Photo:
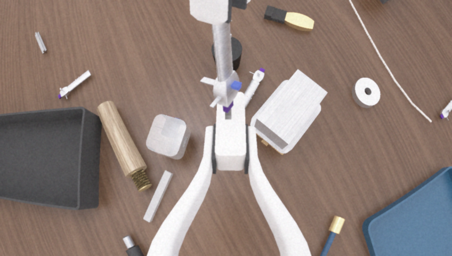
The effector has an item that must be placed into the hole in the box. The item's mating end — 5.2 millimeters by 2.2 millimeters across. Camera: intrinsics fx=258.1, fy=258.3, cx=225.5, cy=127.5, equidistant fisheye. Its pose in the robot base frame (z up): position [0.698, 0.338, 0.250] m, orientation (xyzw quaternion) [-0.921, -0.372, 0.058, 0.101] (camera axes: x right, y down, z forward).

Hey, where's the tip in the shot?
x=228, y=108

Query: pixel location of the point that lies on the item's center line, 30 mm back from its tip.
x=222, y=44

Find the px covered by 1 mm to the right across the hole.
2.3

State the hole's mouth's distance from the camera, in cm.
11.0 cm

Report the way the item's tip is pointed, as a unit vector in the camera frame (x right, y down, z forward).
[0.07, 0.67, 0.74]

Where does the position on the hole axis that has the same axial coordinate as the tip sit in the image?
x=228, y=107

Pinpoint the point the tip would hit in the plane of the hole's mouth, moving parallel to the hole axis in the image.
x=228, y=115

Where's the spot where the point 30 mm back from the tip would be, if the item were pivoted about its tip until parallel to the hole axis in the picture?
x=228, y=51

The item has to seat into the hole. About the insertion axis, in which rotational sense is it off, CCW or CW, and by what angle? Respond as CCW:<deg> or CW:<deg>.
CW:28

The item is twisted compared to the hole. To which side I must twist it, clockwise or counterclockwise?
Counterclockwise

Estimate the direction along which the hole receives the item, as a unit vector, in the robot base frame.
[0.23, -0.27, -0.93]

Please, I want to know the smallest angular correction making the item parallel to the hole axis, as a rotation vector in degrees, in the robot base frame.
[4, 8, -1]

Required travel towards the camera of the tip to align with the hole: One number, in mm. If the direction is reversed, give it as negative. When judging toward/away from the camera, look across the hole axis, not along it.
-1

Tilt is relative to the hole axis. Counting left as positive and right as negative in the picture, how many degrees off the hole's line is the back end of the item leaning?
3°

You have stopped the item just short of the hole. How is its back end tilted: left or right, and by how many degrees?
Left, 3°

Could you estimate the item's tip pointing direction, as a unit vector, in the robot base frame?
[0.37, -0.32, -0.87]

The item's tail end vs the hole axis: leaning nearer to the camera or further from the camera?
further

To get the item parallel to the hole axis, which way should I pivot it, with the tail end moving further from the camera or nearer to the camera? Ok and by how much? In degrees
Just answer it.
nearer, 8°
